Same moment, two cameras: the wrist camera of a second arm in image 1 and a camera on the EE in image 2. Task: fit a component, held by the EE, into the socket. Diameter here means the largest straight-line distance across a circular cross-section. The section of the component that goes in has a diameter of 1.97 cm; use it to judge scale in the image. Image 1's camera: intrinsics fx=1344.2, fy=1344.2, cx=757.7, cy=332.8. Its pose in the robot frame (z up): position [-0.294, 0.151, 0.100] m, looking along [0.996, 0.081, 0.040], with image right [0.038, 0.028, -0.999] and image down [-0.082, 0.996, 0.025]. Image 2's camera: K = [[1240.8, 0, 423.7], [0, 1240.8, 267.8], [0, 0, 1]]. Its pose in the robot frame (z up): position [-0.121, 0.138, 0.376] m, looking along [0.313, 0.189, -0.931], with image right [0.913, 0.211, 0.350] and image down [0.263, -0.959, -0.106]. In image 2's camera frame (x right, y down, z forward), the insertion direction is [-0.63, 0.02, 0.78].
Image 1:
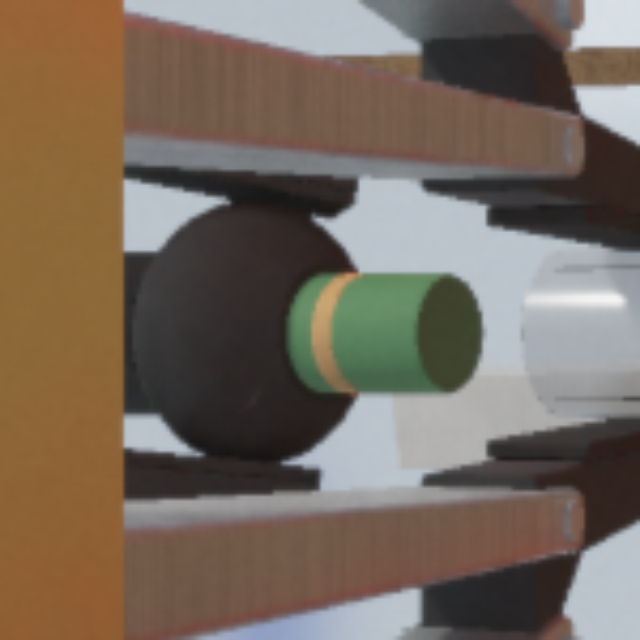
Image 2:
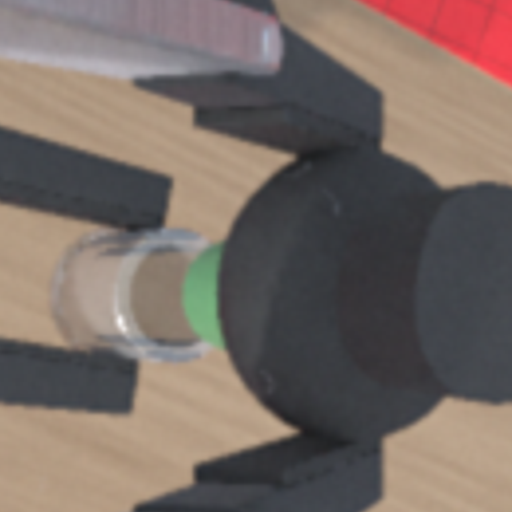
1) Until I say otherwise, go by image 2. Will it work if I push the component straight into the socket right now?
Yes. It's lined up and straight, so slide it straight in.
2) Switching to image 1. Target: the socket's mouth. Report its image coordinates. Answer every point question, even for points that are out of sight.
[563, 333]
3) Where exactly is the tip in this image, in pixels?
[451, 333]
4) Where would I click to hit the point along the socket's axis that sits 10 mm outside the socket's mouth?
[507, 333]
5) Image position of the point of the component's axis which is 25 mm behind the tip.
[323, 333]
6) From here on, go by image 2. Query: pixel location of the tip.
[230, 294]
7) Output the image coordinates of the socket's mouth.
[178, 295]
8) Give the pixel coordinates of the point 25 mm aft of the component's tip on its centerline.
[307, 294]
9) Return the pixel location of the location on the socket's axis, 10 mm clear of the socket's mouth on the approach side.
[203, 295]
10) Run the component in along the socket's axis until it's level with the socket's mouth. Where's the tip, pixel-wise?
[176, 295]
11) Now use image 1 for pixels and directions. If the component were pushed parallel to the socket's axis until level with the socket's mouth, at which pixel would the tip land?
[562, 333]
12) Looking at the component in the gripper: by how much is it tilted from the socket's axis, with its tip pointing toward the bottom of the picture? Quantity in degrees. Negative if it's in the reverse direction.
0
